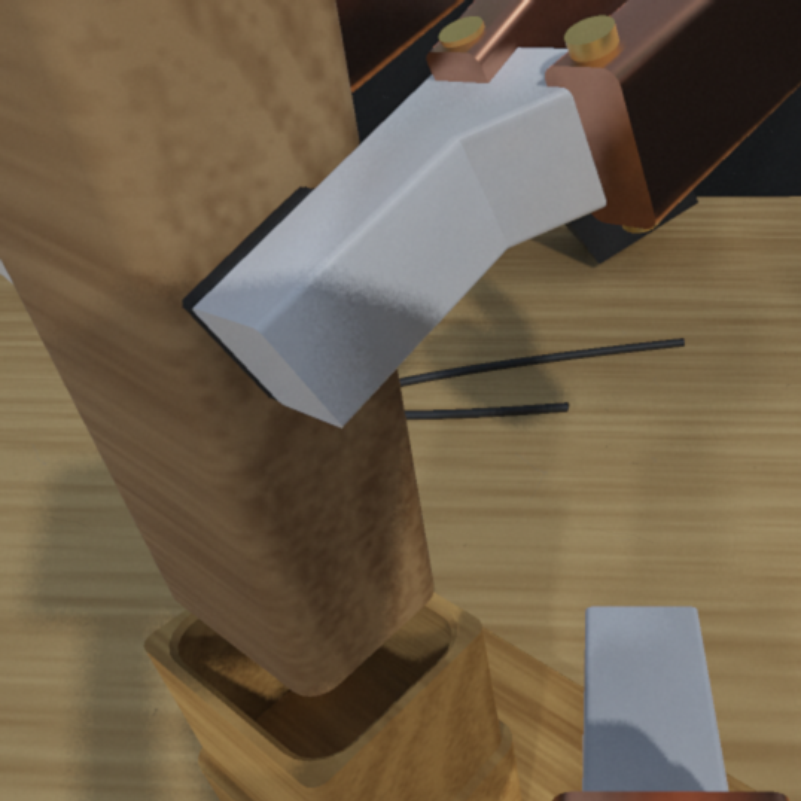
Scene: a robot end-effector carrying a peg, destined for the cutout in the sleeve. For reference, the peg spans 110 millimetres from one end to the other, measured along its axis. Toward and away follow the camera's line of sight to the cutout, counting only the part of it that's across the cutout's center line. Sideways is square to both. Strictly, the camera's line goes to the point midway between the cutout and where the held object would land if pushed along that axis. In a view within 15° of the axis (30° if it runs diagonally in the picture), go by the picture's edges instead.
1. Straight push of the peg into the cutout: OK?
Not yet. Swing the peg's upper end 4° farther from the camera, pivoting on its lower end. Then guide it straight in.
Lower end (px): [303, 587]
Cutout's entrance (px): [314, 634]
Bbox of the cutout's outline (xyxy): [159, 533, 467, 771]
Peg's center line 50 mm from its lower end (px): [207, 300]
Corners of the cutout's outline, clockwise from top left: [159, 640], [311, 533], [467, 628], [317, 771]
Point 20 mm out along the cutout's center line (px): [280, 545]
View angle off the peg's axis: 43°
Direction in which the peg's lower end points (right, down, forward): [-0.02, 0.77, 0.64]
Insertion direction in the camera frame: [0.02, 0.80, 0.60]
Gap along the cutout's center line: 10.2 mm
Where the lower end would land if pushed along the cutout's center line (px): [319, 630]
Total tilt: 4°
